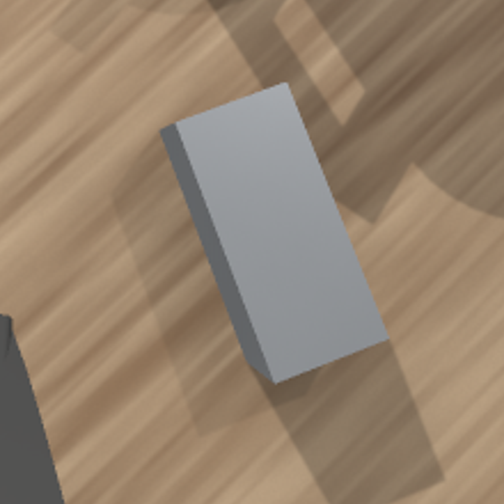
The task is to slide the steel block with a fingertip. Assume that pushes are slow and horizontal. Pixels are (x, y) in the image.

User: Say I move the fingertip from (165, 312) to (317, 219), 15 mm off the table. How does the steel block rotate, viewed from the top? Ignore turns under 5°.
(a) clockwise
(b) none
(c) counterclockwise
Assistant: c
